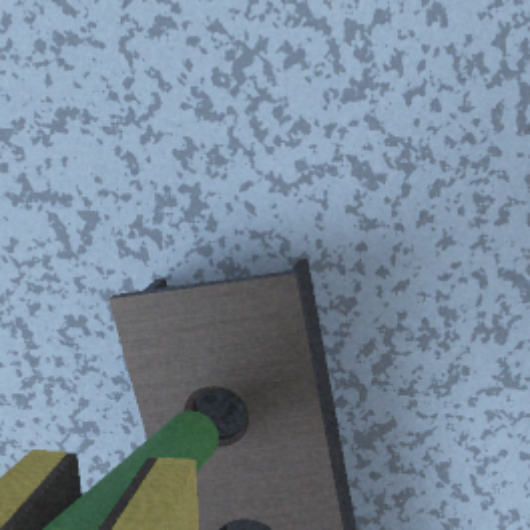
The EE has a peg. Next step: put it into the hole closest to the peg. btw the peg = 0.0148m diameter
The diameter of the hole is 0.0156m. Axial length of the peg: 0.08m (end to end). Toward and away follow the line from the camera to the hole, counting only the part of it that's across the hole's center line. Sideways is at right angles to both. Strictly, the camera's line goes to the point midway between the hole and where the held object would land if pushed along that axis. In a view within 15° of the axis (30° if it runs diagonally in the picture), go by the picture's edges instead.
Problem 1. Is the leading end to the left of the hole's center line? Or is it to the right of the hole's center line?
left
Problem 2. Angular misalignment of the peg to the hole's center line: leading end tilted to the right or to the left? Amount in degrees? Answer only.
right, 6°
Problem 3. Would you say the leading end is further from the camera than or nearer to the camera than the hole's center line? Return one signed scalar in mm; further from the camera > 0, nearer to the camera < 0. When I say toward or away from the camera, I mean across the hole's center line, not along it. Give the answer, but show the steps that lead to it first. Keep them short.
Leading end at [193, 435], hole at [216, 416]
Gap along the axis ≈ 7.2 mm
Pushed straight in, it lands at [200, 425]
Its miss has a component of 15.3 px further from the camera
Scale that way ≈ 3.15 px/mm
Offset = 15.3 / 3.15 = 4.9 mm
Final answer: +4.9
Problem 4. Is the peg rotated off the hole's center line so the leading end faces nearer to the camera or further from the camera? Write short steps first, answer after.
If it were straight, the peg would be seen about 29° from end-on
It's seen about 26° from end-on
Its back end leans 29 - 26 = 3° nearer to the camera, so its leading end points further from the camera
Final answer: further
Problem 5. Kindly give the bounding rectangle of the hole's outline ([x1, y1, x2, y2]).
[189, 391, 243, 441]
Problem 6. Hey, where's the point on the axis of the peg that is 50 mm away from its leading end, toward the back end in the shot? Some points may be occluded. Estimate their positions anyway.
[122, 504]
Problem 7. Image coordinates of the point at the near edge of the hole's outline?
[229, 395]
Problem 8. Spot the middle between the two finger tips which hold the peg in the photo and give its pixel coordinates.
[117, 499]
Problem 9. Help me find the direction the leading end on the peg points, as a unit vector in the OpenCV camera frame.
[0.13, -0.30, 0.95]
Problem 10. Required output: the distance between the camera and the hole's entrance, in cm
25.1 cm
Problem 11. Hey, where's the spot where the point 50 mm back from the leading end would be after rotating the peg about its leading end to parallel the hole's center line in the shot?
[136, 527]
